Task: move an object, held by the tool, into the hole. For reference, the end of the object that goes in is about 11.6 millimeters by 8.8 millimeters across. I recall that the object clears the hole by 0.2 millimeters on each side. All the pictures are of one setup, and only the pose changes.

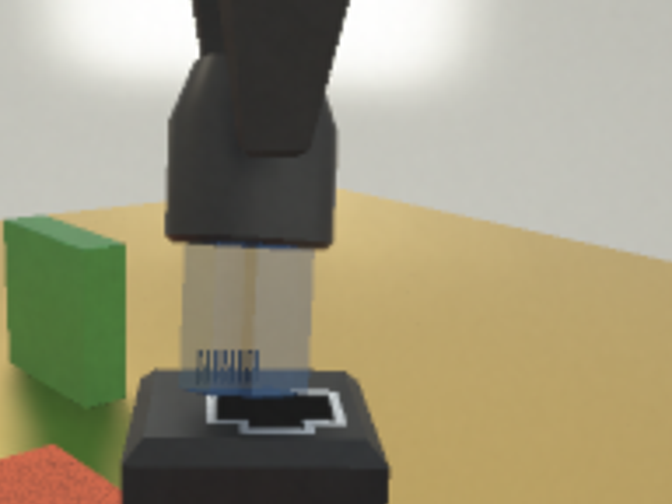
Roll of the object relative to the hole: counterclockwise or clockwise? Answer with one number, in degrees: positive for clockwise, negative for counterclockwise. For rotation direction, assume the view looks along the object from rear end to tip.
-30
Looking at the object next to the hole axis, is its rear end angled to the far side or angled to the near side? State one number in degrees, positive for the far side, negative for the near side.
16
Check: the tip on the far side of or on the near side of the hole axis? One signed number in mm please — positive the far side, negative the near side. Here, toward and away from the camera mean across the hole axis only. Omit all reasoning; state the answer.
-0.2
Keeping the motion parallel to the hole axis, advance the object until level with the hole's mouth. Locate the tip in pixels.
[243, 406]
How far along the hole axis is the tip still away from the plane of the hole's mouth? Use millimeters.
1.7 mm

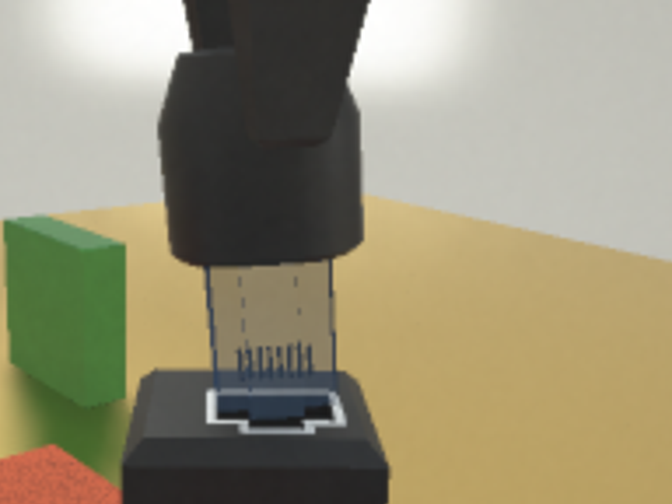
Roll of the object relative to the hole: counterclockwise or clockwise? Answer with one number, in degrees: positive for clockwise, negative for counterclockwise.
2
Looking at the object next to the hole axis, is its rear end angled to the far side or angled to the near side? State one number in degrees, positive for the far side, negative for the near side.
-2
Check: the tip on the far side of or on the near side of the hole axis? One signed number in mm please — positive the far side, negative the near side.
-4.4
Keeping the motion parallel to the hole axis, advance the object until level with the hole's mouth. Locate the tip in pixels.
[276, 424]
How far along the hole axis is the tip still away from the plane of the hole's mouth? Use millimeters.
3.0 mm

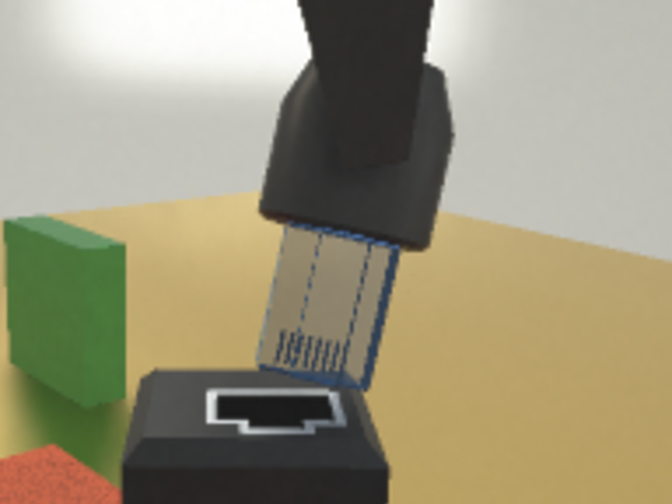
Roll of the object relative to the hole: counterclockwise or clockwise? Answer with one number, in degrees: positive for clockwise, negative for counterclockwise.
2
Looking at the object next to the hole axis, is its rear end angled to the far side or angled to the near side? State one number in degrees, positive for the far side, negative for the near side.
16
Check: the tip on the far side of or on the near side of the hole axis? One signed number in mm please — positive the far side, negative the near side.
1.4
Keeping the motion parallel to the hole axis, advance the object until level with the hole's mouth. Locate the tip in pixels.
[309, 403]
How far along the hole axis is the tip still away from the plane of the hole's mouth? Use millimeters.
3.0 mm

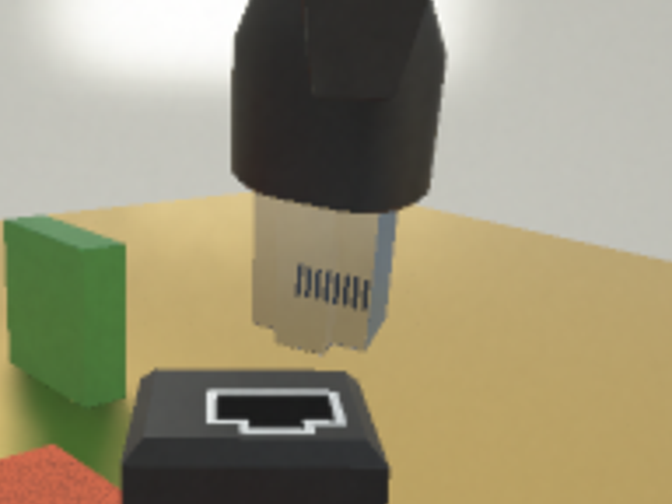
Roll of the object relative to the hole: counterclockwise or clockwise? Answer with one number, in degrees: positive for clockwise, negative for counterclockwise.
25
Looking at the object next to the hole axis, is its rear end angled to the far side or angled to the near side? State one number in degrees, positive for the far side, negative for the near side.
-14
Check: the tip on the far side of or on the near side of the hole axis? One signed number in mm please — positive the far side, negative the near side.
-2.4
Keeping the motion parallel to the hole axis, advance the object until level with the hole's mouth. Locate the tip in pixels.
[314, 417]
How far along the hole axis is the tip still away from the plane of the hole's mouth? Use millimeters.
10.1 mm

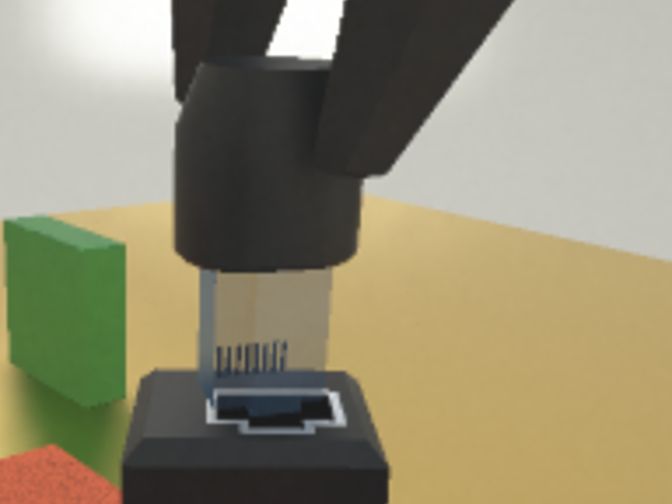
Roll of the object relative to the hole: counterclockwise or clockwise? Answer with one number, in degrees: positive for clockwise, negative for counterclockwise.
-15
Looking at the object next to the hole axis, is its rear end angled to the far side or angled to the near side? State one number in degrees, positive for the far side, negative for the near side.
-4
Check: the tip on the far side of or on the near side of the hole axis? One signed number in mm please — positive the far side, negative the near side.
-0.1
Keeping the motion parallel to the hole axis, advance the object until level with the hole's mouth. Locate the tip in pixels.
[259, 406]
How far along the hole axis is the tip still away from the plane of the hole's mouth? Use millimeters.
1.7 mm

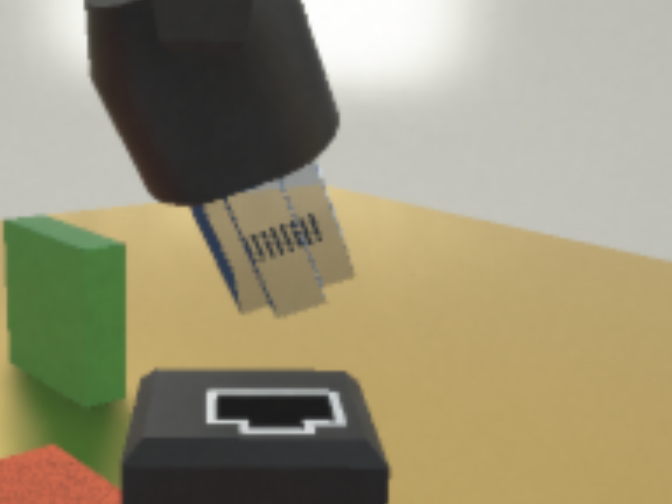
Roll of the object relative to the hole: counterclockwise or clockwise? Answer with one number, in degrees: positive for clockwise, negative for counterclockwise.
-1
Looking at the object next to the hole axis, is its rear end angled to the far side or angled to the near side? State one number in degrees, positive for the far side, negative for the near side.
-27
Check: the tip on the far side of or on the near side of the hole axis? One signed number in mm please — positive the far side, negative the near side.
-0.9
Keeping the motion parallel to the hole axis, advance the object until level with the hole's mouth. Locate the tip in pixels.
[288, 410]
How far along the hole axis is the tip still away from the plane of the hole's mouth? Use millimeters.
14.3 mm

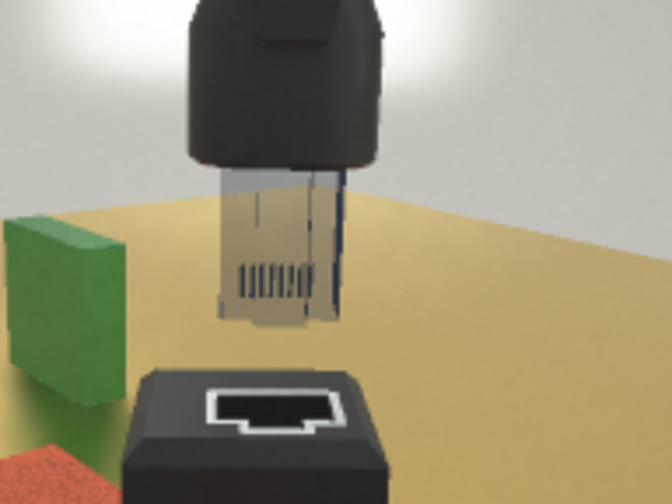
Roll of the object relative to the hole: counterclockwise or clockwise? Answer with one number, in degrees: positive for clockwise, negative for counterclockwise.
0
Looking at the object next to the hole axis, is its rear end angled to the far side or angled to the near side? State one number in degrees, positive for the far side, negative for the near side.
0
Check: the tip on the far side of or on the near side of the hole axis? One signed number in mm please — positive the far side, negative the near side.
0.0
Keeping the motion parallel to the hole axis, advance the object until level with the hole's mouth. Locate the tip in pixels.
[274, 407]
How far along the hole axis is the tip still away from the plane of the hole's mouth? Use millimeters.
10.4 mm
